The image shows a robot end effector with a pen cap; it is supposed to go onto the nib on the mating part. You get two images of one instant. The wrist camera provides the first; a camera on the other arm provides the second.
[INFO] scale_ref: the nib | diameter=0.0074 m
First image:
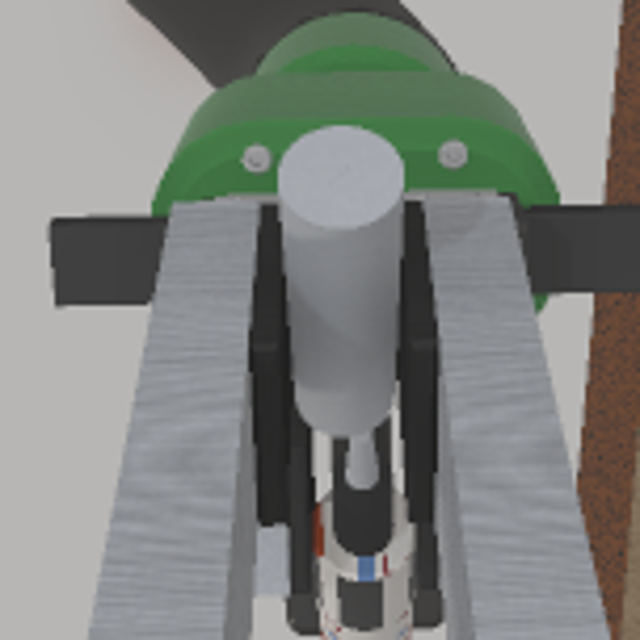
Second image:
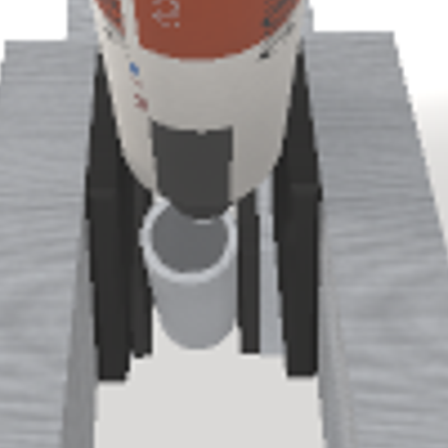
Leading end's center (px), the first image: (344, 393)
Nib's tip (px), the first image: (361, 433)
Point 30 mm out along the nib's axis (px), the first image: (357, 291)
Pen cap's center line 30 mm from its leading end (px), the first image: (342, 224)
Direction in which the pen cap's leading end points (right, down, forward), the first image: [-0.02, 0.55, 0.84]
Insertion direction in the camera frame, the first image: [-0.01, 0.53, 0.85]
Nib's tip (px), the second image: (203, 213)
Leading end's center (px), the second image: (189, 236)
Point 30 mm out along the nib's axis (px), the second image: (205, 276)
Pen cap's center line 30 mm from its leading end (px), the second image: (196, 298)
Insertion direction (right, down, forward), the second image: [0.01, -0.29, -0.96]
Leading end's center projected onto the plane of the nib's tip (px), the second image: (187, 212)
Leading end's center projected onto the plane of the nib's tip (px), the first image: (346, 434)

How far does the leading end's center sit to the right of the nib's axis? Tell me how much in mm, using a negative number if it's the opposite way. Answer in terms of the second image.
-1.5

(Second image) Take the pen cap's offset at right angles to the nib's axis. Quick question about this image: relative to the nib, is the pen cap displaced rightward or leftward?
It's displaced leftward.

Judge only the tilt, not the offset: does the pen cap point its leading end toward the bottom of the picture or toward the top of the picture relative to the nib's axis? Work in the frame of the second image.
Up

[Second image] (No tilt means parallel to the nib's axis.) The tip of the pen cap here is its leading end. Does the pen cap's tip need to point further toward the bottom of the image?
Yes

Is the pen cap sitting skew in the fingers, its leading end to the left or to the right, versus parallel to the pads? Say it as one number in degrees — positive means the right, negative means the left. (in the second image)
0

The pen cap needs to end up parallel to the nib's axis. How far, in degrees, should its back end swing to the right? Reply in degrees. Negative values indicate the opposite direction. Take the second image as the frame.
-1
